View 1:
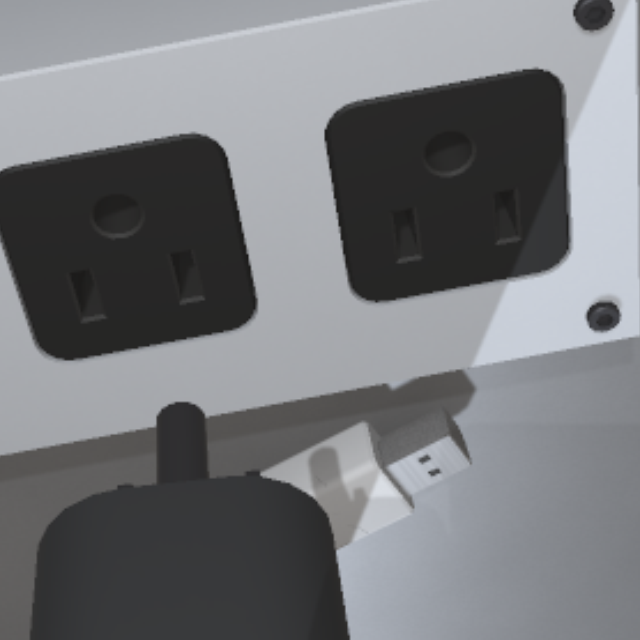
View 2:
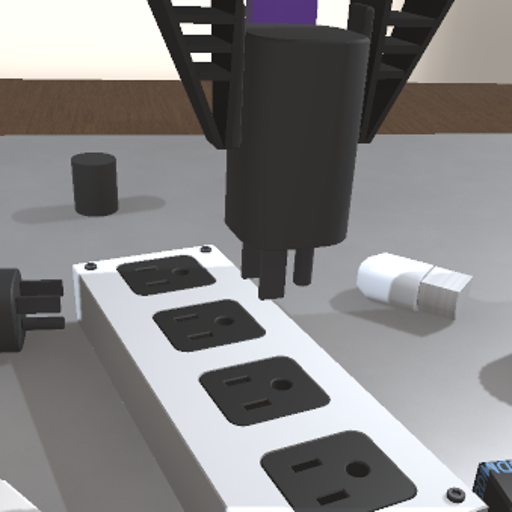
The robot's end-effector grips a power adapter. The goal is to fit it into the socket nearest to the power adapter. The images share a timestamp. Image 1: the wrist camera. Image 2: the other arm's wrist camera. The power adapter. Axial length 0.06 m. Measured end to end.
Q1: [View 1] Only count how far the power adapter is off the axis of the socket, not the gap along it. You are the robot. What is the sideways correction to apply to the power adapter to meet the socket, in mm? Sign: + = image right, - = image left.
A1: -5.7 mm

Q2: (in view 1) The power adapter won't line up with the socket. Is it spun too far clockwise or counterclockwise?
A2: It's spun 5° too far clockwise.

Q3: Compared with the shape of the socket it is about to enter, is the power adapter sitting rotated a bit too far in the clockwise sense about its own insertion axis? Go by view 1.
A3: Yes

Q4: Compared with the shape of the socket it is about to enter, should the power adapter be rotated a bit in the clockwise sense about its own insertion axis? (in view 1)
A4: No

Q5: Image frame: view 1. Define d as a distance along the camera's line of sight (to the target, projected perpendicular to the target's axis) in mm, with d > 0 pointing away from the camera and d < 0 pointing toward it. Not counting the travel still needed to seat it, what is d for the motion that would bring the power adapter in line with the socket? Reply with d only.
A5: 1.2
